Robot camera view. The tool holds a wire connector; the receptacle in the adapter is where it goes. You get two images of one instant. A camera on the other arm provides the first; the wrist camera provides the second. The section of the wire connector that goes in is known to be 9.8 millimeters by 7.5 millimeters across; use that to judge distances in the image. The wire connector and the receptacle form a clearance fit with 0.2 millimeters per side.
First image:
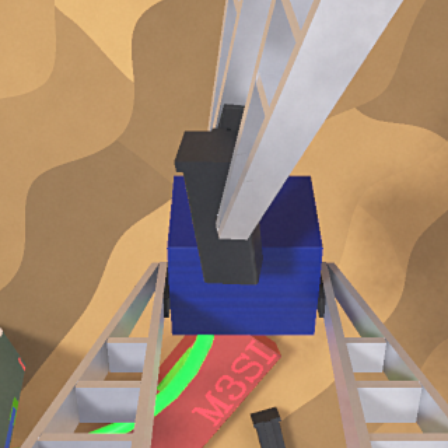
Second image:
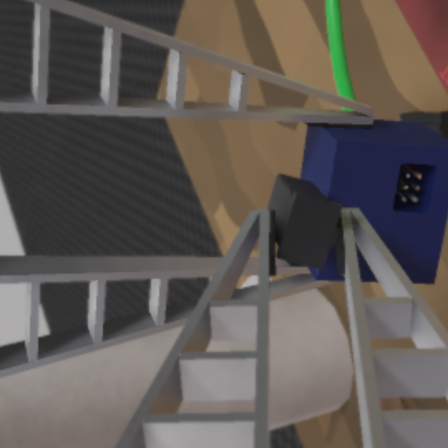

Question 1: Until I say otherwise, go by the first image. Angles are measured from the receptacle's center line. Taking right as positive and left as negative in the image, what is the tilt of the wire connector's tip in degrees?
7°
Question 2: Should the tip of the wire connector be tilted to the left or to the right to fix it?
The tip should be tilted to the left.
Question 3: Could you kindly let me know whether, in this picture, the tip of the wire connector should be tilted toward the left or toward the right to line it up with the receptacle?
The tip should be tilted toward the left.
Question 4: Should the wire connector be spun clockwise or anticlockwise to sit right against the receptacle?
anticlockwise
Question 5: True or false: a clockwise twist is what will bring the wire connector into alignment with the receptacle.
False
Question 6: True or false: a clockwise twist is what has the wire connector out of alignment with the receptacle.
True
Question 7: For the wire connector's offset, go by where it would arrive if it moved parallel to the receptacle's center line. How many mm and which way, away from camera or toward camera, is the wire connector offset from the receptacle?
25.6 mm toward the camera.
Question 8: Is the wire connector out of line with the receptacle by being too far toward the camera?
Yes
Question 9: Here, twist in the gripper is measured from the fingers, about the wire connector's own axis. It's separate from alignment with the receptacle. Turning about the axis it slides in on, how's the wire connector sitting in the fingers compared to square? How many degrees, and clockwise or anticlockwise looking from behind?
17 degrees clockwise
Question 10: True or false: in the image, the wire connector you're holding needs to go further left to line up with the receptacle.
True
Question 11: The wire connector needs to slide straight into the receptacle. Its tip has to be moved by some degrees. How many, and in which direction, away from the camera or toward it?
6 degrees, toward the camera.
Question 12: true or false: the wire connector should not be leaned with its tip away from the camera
true
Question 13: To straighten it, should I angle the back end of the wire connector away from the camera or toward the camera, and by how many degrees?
Away from the camera, 6 degrees
